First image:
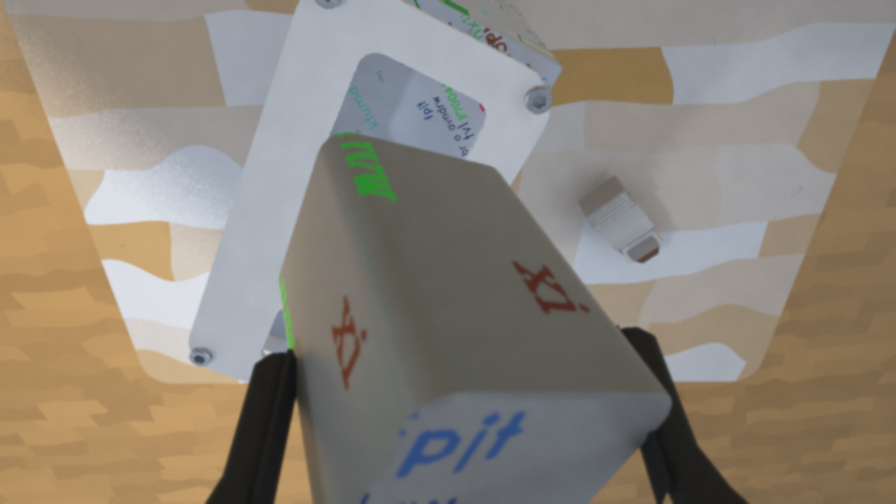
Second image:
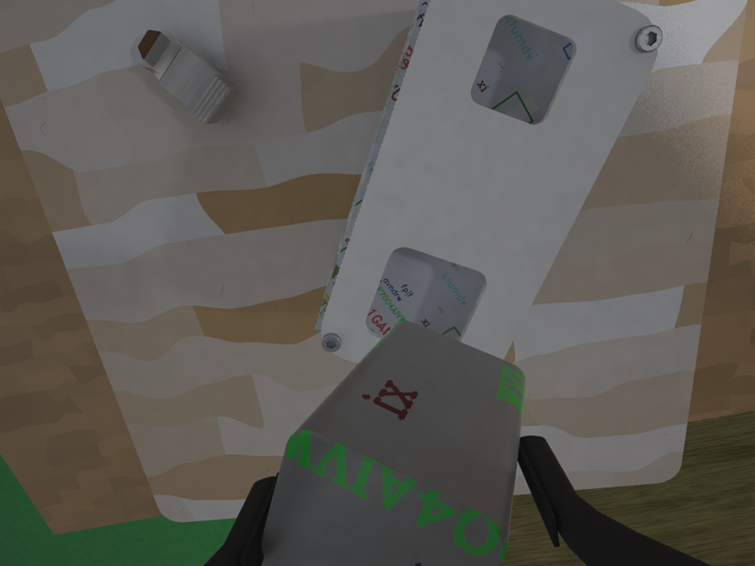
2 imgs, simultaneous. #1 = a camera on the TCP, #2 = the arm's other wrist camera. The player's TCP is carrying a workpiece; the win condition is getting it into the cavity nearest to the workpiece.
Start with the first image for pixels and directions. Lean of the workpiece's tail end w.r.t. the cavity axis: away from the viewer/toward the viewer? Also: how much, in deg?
away, 5 degrees
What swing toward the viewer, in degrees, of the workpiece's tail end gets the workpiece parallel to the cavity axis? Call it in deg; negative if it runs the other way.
5
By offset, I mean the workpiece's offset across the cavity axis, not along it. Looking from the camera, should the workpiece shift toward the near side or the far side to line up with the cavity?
Far side
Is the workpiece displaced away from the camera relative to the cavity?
No
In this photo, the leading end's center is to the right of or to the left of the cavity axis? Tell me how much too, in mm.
right, 0.7 mm
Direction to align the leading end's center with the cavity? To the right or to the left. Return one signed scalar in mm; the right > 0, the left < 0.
-0.7
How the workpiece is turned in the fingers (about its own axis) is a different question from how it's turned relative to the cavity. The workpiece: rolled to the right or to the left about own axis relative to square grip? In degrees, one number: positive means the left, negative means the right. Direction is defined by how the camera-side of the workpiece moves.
-29
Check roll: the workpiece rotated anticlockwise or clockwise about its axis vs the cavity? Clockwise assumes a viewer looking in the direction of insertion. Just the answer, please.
anticlockwise
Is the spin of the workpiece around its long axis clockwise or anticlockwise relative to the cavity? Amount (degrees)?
anticlockwise, 4 degrees
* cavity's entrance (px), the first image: [402, 139]
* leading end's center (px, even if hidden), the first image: [391, 231]
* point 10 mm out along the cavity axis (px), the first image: [400, 153]
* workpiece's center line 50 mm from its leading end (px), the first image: [500, 491]
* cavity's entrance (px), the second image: [424, 304]
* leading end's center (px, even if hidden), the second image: [438, 400]
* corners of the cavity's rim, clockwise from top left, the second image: [394, 242], [491, 275], [452, 360], [361, 332]
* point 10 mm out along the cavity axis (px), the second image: [427, 317]
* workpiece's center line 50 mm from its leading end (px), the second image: [365, 558]
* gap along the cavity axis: 52.4 mm
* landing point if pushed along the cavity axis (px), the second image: [422, 310]
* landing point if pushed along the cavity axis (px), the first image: [406, 131]
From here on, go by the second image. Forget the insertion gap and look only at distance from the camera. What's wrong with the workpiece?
Too far from the camera.
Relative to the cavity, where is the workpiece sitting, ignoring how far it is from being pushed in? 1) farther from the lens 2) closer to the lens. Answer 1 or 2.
1
